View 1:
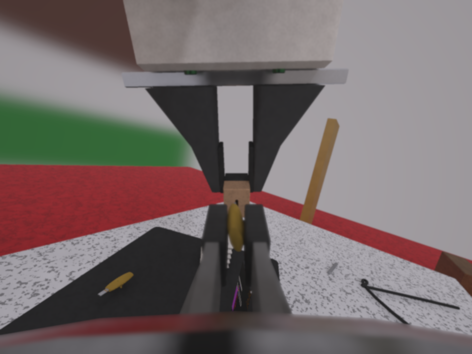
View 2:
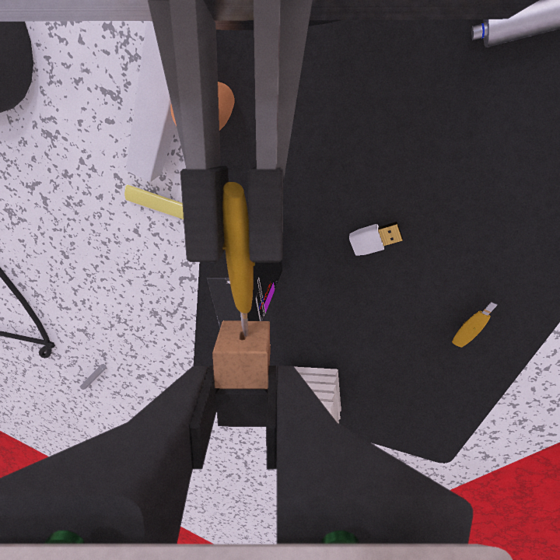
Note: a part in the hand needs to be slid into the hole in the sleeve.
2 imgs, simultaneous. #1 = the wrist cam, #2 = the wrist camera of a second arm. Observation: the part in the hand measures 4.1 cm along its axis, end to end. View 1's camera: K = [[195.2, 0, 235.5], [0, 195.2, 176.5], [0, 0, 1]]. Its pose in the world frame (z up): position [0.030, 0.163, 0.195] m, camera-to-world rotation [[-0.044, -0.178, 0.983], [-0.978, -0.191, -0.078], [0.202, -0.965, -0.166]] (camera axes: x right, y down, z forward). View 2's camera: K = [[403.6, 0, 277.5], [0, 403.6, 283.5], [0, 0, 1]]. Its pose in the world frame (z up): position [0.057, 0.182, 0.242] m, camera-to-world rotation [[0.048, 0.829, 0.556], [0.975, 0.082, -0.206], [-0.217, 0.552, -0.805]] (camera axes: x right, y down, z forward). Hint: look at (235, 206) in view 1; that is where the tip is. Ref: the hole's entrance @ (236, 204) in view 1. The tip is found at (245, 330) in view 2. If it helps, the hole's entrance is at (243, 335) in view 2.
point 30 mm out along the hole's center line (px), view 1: (236, 244)
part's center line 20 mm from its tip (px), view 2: (240, 270)
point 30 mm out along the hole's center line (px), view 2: (238, 224)
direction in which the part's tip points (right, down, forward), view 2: [0.01, 0.79, 0.62]
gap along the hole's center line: 1 mm
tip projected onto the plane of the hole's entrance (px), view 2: (245, 333)
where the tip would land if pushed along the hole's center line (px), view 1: (235, 205)

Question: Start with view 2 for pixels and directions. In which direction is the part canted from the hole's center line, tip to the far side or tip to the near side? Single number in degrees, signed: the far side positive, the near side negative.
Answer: +16

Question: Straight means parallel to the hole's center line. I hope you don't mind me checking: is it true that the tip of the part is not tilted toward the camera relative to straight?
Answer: Yes

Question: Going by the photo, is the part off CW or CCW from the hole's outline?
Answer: It's off 16° CCW.

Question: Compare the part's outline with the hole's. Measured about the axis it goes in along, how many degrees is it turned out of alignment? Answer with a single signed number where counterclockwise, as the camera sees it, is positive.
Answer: +16 degrees

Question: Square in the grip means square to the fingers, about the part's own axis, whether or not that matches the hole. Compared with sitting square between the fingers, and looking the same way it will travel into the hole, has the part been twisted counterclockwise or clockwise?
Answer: counterclockwise

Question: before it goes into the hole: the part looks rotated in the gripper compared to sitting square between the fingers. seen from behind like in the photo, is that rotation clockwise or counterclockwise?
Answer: counterclockwise

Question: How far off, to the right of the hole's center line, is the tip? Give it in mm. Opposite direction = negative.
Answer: +1

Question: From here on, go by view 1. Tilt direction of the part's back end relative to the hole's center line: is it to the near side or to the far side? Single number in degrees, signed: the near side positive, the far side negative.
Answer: +16
